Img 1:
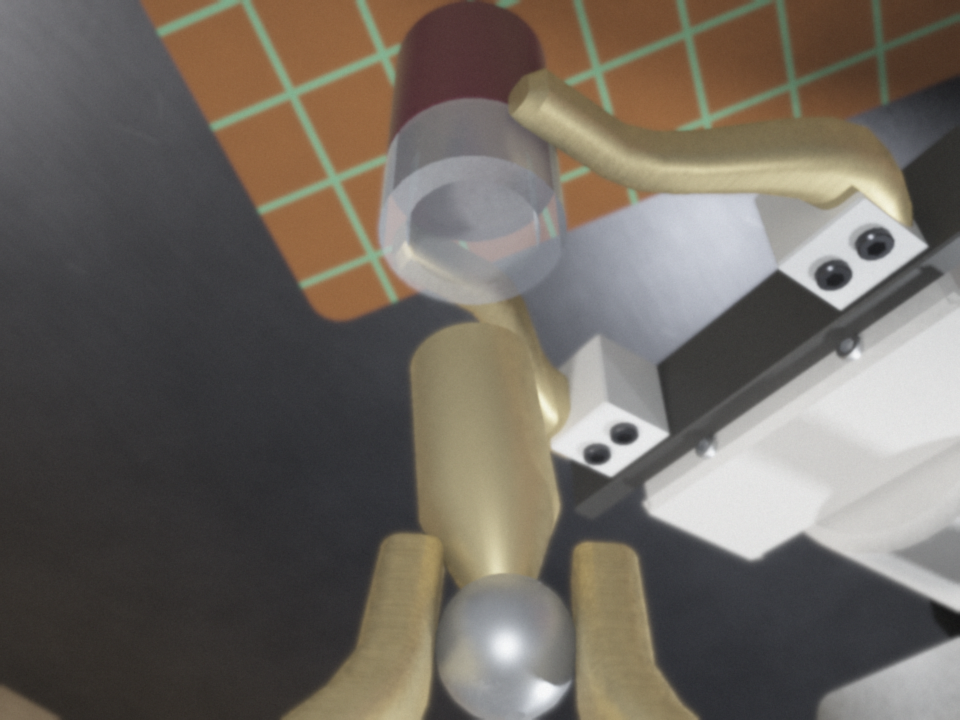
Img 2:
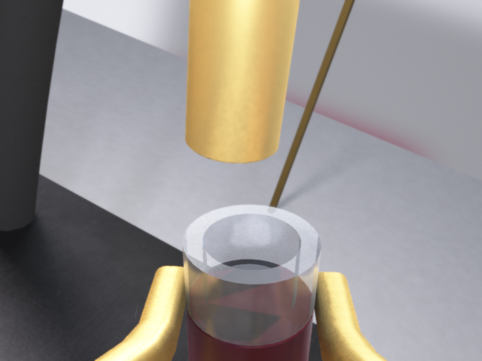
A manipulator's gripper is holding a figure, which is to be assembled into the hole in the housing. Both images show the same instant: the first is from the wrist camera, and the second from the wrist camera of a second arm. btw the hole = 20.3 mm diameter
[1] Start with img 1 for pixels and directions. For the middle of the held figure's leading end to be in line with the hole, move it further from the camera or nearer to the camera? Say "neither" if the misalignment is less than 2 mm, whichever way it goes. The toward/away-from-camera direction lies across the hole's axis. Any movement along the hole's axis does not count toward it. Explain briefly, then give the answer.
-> Img 1: leading end at (471, 365), hole at (473, 235)
Img 2: leading end at (231, 142), hole at (251, 239)
Let g be the gap along the axis, d the offset away from img 1's camera, and s the offset to the right in img 1
s ≈ -0.5 mm
In img 1 it looks 17.6 mm out along the axis: 0.63 g + 0.78 d = 17.6
In img 2 it looks 17.0 mm out along the axis: 0.82 g - 0.33 d - 0.46 s = 17.0
Solving: g = 22.3 mm, d = 4.6 mm
Answer: Nearer

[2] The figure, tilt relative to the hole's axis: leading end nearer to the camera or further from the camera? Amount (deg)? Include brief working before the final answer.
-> If it were straight, the figure would be seen about 47° from end-on
It's seen about 45° from end-on
Its rear end leans 47 - 45 = 2° nearer to the camera, so its leading end points further from the camera
Answer: 2 deg further
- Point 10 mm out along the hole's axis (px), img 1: (473, 279)
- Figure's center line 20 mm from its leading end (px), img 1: (485, 480)
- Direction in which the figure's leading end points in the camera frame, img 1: [-0.09, -0.70, 0.71]
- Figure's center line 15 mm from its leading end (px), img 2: (239, 59)
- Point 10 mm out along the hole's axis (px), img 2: (253, 196)
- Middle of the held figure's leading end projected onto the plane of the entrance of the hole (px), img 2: (231, 245)
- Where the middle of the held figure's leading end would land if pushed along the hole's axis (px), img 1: (470, 259)

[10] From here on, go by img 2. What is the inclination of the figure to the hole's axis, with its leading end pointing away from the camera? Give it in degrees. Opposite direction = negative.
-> 3

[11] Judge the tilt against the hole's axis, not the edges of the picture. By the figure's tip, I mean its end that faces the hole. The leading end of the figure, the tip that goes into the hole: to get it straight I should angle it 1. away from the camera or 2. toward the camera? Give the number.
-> 2
